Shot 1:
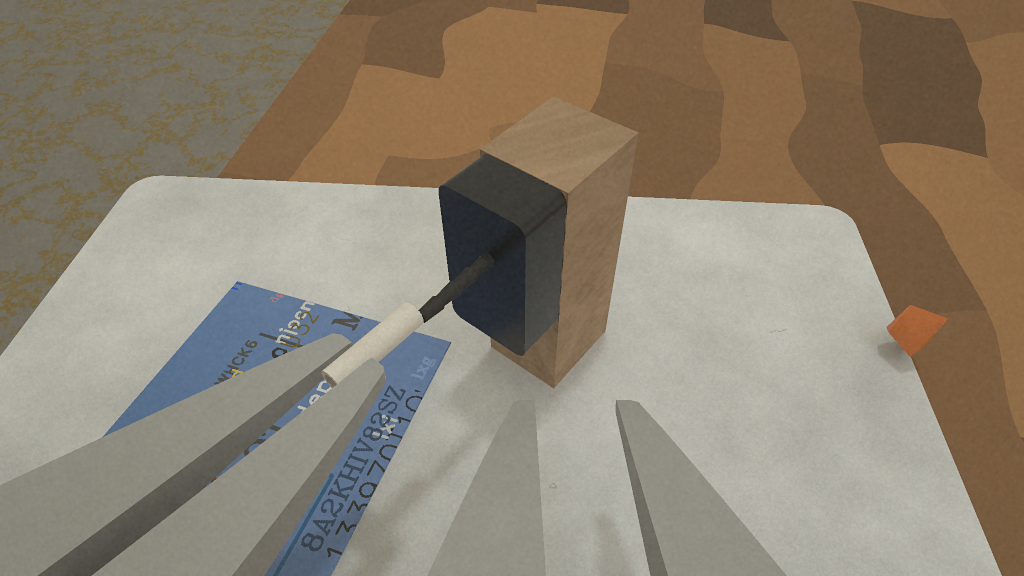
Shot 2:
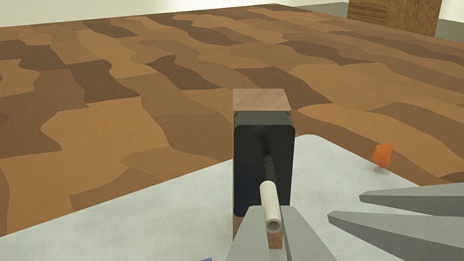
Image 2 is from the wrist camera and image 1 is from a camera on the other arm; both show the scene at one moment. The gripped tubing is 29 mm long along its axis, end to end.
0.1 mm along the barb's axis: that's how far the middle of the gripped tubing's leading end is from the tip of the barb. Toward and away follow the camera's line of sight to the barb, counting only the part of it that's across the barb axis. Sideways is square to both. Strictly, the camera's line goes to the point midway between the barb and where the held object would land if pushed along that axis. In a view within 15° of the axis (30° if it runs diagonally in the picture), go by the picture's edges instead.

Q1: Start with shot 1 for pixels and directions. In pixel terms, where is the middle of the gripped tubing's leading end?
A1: [414, 312]
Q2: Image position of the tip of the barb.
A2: [420, 317]
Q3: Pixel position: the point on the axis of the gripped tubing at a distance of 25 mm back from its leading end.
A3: [345, 371]
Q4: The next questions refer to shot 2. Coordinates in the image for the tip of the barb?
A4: [272, 187]
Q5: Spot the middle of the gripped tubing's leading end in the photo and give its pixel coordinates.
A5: [267, 187]
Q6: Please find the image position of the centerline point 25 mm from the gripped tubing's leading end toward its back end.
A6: [272, 219]
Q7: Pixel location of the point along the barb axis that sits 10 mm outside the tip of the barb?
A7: [274, 199]
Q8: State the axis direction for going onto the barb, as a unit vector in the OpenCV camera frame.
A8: [0.00, -0.43, 0.90]
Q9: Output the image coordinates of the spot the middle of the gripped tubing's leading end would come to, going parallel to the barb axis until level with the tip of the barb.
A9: [267, 187]
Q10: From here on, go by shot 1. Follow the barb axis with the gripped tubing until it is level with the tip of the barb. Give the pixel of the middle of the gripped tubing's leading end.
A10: [414, 312]
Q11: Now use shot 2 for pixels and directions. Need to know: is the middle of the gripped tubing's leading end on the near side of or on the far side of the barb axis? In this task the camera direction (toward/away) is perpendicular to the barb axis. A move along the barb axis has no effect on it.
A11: Near side
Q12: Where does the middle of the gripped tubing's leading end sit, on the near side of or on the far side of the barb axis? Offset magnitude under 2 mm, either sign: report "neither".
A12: neither
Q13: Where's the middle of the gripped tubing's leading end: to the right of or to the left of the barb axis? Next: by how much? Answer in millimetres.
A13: Left, 2.4 mm
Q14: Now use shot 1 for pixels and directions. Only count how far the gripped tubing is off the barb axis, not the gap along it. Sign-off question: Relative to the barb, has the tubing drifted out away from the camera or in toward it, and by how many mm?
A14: Out away from the camera, 1.1 mm
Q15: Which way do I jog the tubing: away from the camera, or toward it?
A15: toward
